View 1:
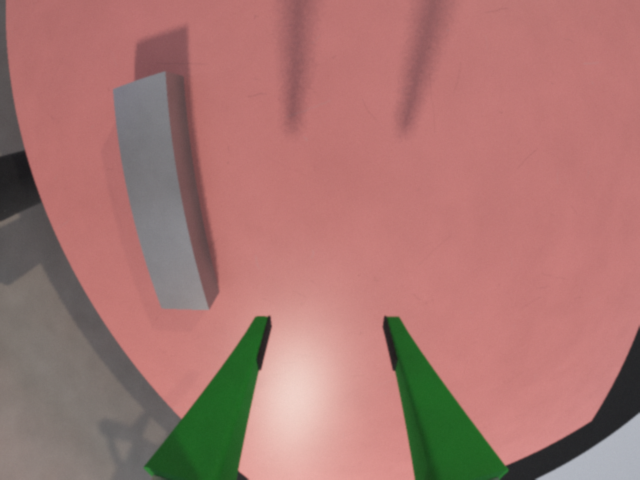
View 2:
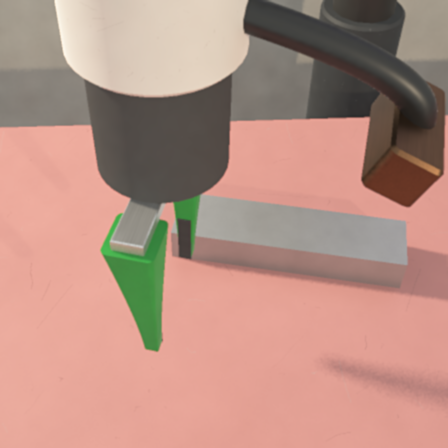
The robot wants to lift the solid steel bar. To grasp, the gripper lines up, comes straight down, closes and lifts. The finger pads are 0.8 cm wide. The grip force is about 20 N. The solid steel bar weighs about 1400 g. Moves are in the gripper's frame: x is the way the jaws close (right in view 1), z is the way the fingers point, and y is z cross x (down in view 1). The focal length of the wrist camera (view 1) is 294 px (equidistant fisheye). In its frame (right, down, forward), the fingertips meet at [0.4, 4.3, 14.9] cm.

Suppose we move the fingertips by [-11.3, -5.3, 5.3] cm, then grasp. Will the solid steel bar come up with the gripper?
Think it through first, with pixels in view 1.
Open fingertips: [129, 203] and [198, 199]
Their height above the table: 1.4 cm
Way in: clear.
The fingers overlap it by 1.1 cm from their tips.
Width at the pads: 4.2 cm
Once gripped, the pads press on it head-on.
Weight: about 1400 g
Center of mass: [163, 199], 0.1 cm horizontally from the middle of where it's gripped
The pads can hold that.
Answer: Yes.

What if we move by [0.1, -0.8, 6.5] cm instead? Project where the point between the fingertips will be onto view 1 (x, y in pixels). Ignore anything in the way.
[328, 254]

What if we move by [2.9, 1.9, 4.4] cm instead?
[369, 303]
